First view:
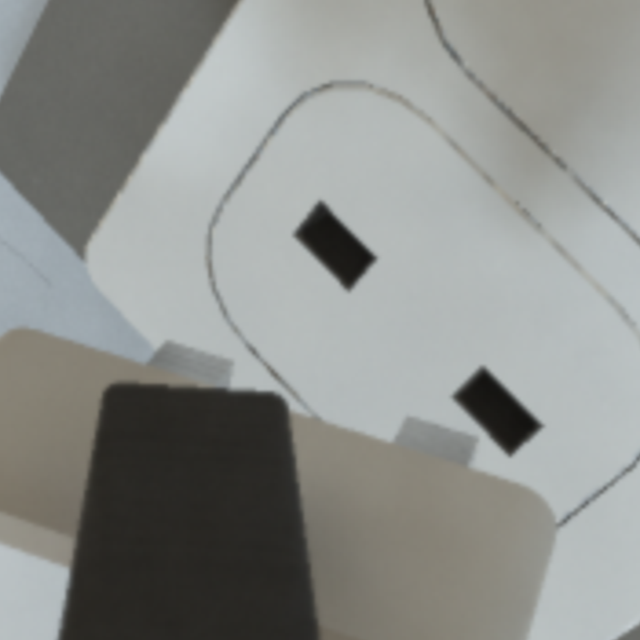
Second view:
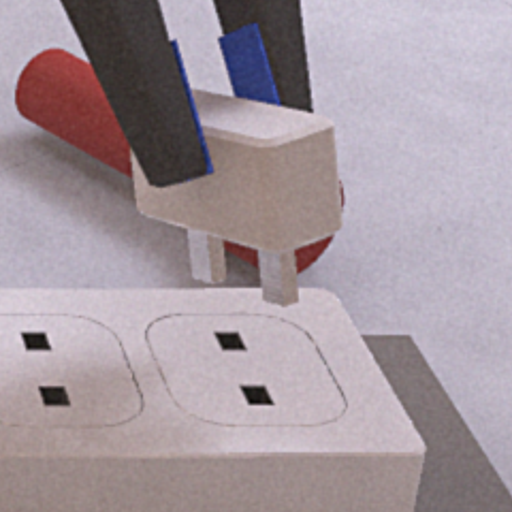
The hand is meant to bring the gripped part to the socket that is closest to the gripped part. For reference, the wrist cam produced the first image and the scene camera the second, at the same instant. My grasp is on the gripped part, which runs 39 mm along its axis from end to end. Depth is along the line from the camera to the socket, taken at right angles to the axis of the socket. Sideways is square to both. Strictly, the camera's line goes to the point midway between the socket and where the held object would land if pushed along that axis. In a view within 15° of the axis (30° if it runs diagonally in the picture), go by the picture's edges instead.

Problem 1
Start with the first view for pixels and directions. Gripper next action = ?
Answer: Tilt the gripped part's rear end 9.6° up in the image and 11.4° away from the camera, pivoting on its leading end. Twist it 26.6° clockwise, as seen from its rear end. Move the gripped part 2.2 mm away from the camera. Then guide it straight in.
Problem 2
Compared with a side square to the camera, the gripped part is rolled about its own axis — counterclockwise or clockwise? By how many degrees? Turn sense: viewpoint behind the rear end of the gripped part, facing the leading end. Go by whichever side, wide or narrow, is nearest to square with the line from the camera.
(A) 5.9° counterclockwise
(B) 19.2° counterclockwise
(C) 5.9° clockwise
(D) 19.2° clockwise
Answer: B
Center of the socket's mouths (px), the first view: [414, 327]
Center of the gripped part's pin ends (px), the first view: [317, 404]
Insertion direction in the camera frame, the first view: [0.58, -0.41, 0.70]
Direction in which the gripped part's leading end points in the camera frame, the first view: [0.36, -0.42, 0.83]
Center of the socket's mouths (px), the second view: [243, 367]
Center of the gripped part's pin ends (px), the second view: [244, 290]
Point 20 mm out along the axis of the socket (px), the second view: [255, 285]
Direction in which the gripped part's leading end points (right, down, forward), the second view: [0.16, 0.95, 0.27]
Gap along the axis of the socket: 18.8 mm
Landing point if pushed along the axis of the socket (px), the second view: [233, 367]
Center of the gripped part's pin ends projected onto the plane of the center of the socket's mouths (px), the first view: [425, 313]
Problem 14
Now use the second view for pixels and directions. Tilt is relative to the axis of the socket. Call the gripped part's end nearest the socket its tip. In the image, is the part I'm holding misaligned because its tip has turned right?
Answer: Yes
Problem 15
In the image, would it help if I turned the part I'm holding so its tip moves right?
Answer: No
